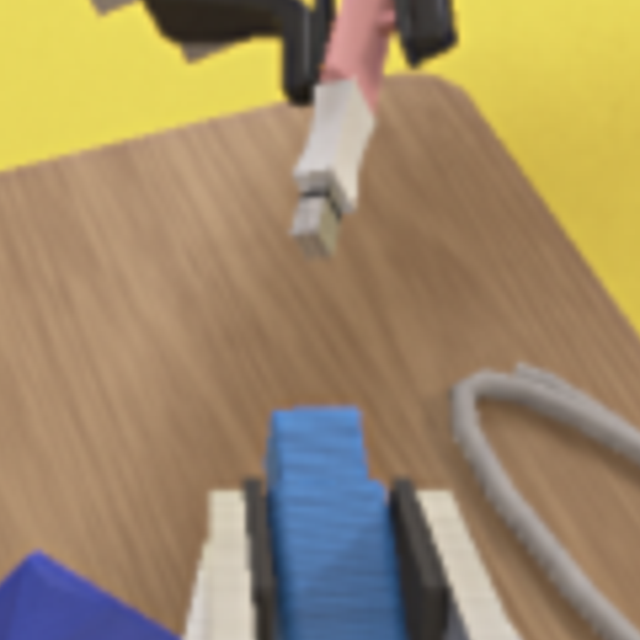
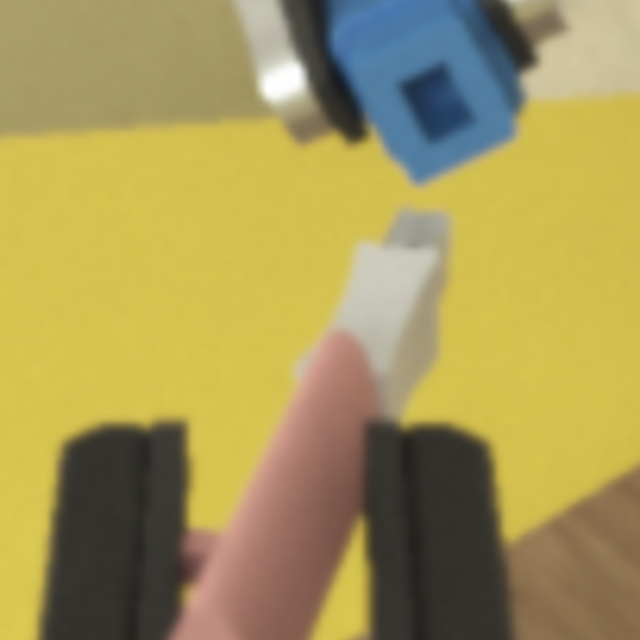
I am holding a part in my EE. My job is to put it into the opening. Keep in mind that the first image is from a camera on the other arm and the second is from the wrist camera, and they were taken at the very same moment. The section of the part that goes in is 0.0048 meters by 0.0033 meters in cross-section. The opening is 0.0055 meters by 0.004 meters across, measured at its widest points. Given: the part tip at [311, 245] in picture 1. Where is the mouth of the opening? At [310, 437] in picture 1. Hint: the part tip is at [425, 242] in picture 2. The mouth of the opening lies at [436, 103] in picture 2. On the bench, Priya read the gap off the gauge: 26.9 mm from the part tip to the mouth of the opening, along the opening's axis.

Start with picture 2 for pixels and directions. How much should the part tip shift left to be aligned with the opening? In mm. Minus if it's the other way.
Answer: -2.8
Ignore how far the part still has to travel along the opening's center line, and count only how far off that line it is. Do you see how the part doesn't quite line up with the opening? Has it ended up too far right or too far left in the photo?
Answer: It's ended up too far left.
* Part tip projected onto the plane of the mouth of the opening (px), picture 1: [338, 439]
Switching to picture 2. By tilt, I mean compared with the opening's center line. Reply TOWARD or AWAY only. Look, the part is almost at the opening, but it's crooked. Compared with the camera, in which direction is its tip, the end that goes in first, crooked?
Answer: TOWARD
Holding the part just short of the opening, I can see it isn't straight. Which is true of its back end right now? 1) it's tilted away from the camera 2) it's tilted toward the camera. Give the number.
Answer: 1
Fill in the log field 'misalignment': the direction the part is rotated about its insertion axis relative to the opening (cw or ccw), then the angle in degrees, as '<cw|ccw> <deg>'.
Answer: cw 28
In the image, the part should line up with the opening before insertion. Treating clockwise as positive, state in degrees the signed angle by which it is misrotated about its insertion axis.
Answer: +28°
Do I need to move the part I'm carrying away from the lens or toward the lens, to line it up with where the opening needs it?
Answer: I need to move it toward the lens.
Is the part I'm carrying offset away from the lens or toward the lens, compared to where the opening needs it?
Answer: It's offset away from the lens.
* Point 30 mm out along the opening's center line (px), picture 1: [283, 222]
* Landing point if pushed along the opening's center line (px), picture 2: [404, 128]
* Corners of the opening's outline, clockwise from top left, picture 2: [396, 84], [444, 60], [477, 122], [429, 146]
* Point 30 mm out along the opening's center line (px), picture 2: [467, 228]
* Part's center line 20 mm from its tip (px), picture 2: [357, 393]
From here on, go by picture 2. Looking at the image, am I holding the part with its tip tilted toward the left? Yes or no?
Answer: No
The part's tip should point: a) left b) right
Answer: a
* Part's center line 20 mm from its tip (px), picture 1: [340, 126]
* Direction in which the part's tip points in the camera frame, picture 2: [0.25, -0.46, 0.85]
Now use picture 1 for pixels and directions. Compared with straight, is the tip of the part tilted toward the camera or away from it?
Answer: The tip is tilted 3° toward the camera.
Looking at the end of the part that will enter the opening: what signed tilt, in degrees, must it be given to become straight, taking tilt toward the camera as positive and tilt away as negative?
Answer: -3°
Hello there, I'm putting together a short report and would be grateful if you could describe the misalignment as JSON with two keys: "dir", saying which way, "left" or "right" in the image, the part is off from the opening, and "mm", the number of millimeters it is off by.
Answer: {"dir": "right", "mm": 2.9}
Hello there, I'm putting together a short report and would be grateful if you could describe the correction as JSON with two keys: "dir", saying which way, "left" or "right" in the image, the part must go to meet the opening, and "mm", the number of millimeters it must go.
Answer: {"dir": "left", "mm": 2.9}
